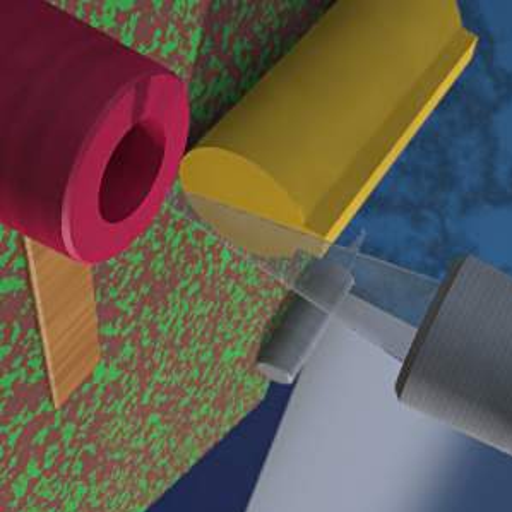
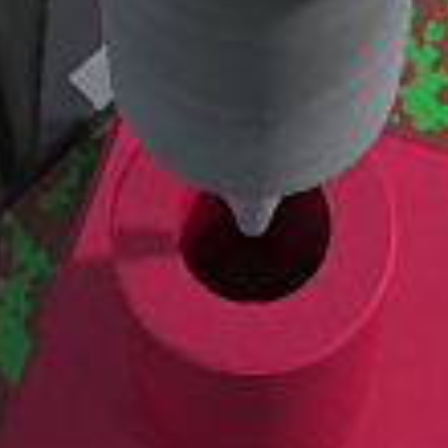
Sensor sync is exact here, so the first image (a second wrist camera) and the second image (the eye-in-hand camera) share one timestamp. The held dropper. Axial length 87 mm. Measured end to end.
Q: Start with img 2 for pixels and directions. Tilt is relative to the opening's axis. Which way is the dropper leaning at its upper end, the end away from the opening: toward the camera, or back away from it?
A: Back away from it
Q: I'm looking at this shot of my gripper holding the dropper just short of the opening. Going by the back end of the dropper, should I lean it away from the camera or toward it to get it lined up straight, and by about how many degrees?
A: Toward the camera, 2°
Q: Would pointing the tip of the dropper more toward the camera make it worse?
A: Yes
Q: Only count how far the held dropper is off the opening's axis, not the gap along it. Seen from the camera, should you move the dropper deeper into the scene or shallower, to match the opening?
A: Deeper
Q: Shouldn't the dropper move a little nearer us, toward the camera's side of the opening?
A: No
